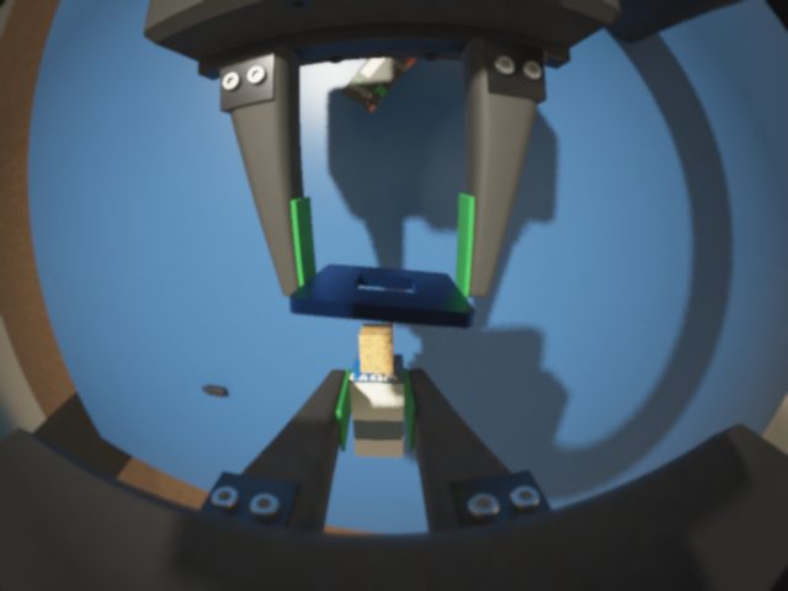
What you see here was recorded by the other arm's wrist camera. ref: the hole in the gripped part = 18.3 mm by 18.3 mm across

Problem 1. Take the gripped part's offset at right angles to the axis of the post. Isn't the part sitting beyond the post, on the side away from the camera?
No

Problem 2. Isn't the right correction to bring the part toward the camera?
No

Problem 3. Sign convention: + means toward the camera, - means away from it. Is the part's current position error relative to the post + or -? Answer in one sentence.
The error is +.

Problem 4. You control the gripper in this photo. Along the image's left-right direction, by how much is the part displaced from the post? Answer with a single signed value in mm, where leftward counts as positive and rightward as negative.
-2.7 mm

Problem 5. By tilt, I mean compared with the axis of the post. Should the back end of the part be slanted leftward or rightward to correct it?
It should be slanted leftward.

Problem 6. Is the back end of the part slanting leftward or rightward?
It slants rightward.

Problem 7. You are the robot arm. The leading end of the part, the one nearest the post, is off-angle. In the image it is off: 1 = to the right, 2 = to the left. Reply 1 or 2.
2
